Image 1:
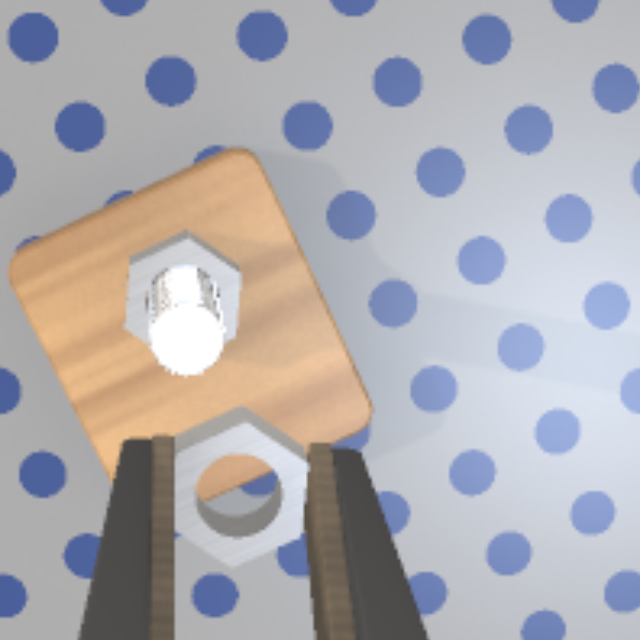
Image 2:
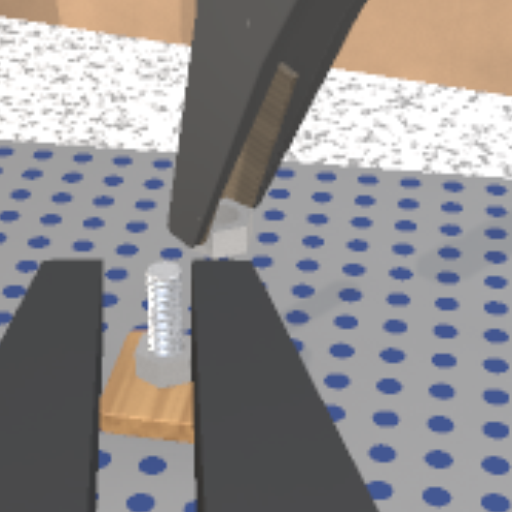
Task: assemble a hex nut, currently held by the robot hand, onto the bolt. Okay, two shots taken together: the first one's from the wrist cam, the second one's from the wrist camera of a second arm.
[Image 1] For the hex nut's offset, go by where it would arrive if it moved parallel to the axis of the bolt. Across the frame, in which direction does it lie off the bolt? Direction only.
right
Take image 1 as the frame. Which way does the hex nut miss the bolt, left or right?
right
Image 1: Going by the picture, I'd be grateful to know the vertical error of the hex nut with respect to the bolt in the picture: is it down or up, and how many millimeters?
Down, 12 mm
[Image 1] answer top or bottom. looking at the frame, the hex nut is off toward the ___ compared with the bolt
bottom
